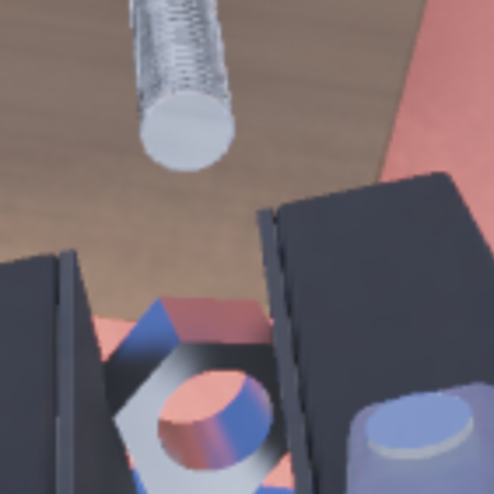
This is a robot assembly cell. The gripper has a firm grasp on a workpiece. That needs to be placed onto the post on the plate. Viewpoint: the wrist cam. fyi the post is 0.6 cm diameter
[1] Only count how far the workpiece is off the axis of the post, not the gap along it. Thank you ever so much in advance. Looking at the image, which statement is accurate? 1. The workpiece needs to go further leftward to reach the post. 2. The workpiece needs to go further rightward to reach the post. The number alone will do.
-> 2
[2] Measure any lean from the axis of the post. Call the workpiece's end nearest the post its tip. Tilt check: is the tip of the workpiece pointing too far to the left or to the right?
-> left
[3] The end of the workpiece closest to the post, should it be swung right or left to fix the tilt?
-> It should be swung right.
